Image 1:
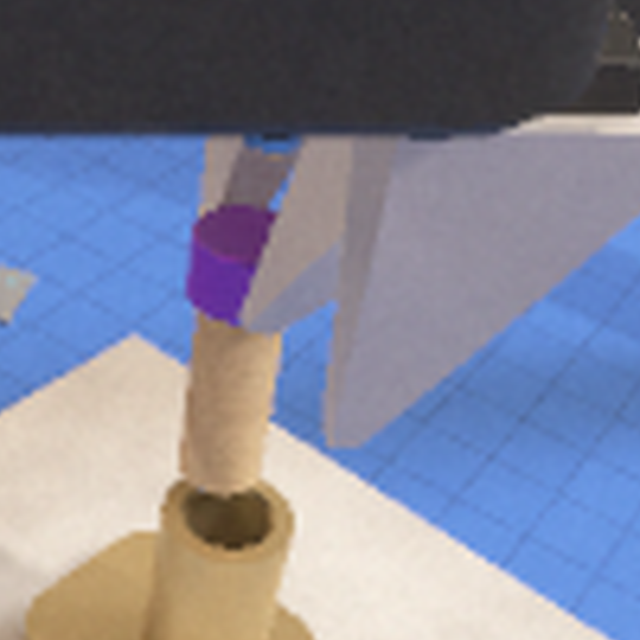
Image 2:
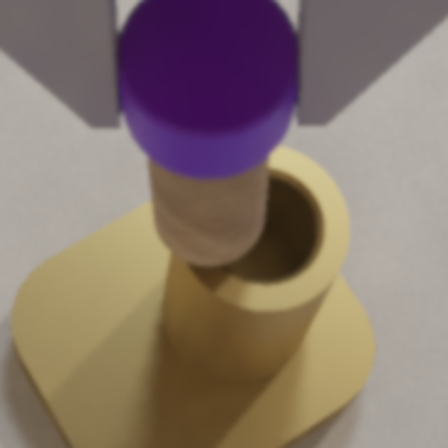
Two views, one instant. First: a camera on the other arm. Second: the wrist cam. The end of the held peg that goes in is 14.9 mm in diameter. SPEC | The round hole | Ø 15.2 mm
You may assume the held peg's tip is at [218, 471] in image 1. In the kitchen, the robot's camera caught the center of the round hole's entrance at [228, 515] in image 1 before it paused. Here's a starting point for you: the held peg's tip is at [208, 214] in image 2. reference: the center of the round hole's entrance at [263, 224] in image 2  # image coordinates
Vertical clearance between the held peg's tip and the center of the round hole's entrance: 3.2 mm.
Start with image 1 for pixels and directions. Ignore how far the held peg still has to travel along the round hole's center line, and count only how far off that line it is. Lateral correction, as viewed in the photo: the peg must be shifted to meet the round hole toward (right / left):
Right
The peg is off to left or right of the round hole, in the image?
Left
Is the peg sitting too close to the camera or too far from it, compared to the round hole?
Too far
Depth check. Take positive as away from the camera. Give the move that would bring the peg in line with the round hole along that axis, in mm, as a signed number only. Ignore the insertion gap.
-7.1
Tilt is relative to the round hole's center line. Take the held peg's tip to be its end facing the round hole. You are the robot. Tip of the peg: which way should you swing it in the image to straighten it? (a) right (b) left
b
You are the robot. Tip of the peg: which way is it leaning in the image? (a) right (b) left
a
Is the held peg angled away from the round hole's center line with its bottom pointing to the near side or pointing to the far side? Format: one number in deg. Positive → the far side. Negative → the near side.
-4
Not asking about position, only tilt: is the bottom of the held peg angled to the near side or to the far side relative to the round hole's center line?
Near side
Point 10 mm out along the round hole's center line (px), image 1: [236, 473]
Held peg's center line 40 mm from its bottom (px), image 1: [245, 279]
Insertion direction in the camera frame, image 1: [-0.07, 0.79, 0.61]
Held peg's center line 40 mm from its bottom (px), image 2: [208, 87]
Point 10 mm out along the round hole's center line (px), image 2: [272, 199]
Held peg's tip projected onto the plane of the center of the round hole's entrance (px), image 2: [206, 222]
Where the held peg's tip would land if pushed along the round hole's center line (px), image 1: [216, 484]
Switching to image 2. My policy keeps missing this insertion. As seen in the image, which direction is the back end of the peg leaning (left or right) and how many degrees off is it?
Left, 4 degrees
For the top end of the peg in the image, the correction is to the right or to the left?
right
